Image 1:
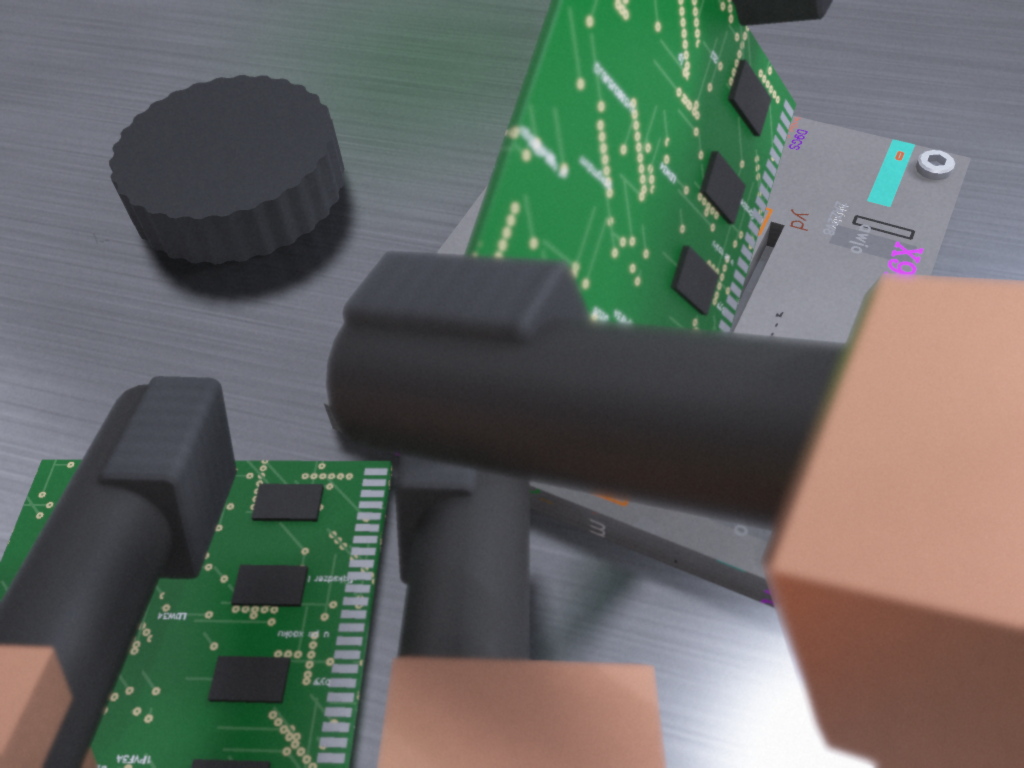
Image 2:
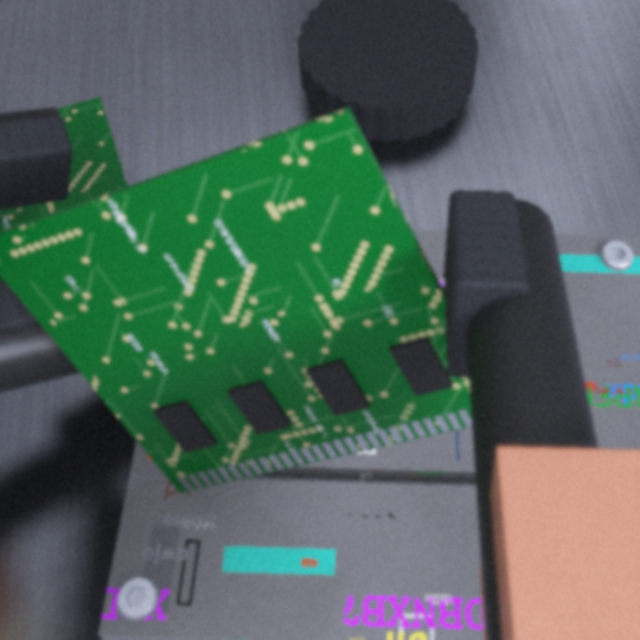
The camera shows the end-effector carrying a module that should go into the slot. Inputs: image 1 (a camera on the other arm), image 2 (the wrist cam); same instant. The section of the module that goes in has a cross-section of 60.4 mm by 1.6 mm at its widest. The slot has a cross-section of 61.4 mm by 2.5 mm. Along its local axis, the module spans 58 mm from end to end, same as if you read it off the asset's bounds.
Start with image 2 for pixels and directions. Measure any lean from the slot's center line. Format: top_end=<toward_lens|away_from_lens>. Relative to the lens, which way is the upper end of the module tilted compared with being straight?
top_end=away_from_lens
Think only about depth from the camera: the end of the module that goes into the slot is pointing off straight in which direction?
Toward the camera
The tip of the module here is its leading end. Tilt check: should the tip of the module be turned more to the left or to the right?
left
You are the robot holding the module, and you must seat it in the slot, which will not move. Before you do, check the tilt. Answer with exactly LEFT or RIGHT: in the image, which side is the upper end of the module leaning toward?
LEFT
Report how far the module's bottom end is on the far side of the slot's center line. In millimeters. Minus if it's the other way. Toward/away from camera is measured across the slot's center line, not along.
-1.6
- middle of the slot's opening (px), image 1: (719,343)
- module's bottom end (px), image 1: (739,284)
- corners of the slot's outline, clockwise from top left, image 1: (770,221), (784,225), (656,492), (640,486)
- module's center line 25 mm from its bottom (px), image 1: (667,210)
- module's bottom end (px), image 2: (334,455)
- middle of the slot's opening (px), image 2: (337,475)
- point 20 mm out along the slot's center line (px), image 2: (333,433)
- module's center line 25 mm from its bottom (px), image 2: (263,349)
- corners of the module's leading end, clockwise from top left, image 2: (187,485), (501,412), (501,420), (185,492)
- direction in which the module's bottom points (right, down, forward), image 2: [0.40, 0.78, 0.47]
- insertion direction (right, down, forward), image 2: [-0.02, 0.59, 0.81]
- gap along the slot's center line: 14.6 mm
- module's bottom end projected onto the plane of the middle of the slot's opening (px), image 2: (337,483)
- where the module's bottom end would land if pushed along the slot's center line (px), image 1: (728,346)
